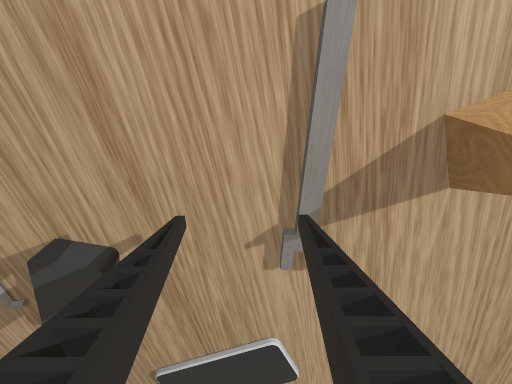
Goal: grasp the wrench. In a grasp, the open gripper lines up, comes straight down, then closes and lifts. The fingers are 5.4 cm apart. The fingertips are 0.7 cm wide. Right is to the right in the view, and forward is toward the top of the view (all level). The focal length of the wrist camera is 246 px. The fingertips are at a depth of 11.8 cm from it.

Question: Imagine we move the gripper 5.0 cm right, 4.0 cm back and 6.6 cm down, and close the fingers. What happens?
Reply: It's held firmly, and lifts cleanly.

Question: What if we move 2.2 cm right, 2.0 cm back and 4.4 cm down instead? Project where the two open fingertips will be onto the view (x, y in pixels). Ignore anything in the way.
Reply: (238, 211) and (318, 210)
